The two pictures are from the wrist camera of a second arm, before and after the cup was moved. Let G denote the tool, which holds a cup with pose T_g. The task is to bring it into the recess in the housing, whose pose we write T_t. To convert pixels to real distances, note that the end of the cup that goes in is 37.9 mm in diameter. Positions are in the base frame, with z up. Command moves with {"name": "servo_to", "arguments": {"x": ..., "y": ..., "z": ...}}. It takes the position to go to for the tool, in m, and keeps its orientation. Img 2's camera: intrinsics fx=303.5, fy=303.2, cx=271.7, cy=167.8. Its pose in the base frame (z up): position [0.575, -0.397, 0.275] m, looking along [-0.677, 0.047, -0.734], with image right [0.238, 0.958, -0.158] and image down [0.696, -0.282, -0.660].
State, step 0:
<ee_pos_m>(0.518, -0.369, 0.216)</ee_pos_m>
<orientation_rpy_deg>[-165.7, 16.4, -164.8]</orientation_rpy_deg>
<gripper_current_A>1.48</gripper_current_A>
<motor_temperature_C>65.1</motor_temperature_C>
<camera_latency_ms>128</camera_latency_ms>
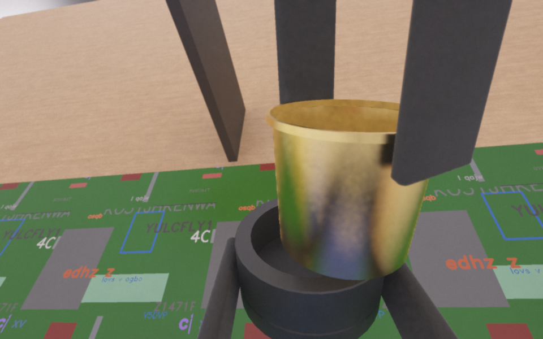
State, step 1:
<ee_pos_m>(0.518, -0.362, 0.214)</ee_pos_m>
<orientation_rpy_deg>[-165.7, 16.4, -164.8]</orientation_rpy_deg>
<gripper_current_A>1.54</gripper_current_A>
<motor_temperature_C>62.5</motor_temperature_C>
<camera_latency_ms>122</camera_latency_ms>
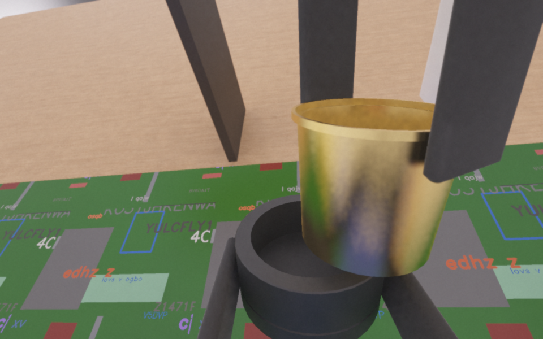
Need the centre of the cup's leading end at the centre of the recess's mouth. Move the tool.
{"name": "servo_to", "arguments": {"x": 0.509, "y": -0.377, "z": 0.210}}
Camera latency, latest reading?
122 ms
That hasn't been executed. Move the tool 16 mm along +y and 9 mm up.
{"name": "servo_to", "arguments": {"x": 0.518, "y": -0.346, "z": 0.223}}
